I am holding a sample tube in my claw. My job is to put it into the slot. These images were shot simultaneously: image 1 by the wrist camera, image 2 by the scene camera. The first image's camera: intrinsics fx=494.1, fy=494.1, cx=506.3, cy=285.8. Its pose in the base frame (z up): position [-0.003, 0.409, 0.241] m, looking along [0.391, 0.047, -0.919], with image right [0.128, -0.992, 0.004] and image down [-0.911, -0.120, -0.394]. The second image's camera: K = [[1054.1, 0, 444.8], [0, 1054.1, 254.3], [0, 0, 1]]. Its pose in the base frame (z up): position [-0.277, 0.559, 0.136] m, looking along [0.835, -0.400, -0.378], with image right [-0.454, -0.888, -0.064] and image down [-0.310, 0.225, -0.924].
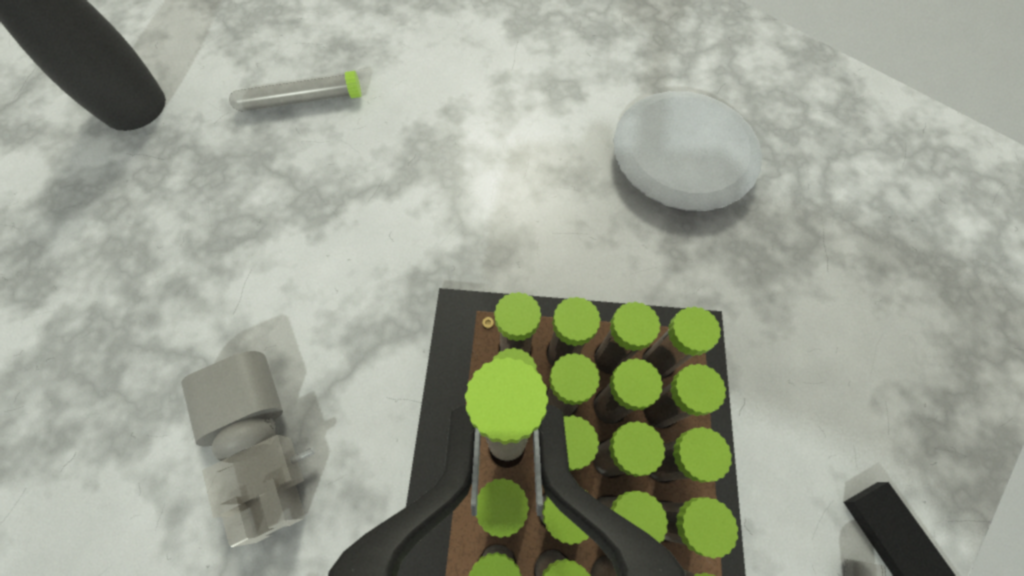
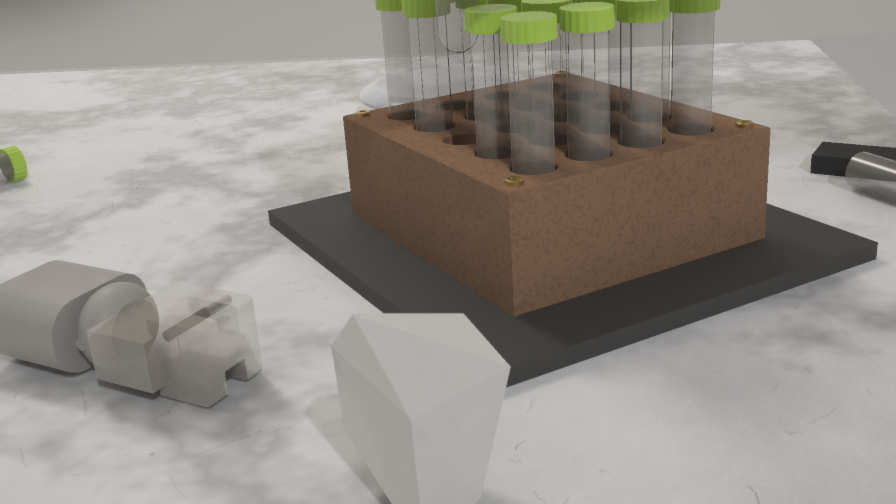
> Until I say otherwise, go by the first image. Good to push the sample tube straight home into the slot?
Yes. It's lined up and straight, so push it straight in.
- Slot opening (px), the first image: (507, 449)
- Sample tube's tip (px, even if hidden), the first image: (507, 441)
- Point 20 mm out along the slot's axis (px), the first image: (507, 443)
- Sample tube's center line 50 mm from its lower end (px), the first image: (506, 419)
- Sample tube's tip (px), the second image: (459, 52)
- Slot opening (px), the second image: (464, 138)
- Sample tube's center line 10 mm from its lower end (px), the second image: (457, 19)
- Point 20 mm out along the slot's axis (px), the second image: (460, 76)
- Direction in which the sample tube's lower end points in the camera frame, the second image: [0.07, 0.92, 0.38]
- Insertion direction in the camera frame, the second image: [0.06, 0.92, 0.38]
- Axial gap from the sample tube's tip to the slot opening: 27.7 mm
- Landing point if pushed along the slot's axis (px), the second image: (464, 138)
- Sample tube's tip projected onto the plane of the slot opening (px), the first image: (506, 449)
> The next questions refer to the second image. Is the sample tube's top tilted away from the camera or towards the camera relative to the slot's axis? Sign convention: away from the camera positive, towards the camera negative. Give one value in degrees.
0
